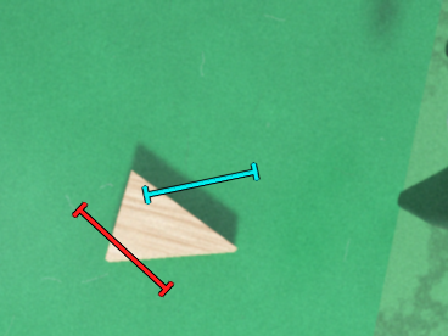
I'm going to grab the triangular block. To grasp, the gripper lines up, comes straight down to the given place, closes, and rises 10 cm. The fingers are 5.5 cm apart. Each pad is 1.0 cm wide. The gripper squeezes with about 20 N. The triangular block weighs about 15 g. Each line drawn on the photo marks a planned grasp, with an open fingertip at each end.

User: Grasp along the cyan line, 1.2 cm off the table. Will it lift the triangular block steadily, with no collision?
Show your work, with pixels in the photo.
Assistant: Open fingertips: (146, 194) and (255, 171)
Way in: a finger hits the triangular block at (139, 202).
Answer: No.
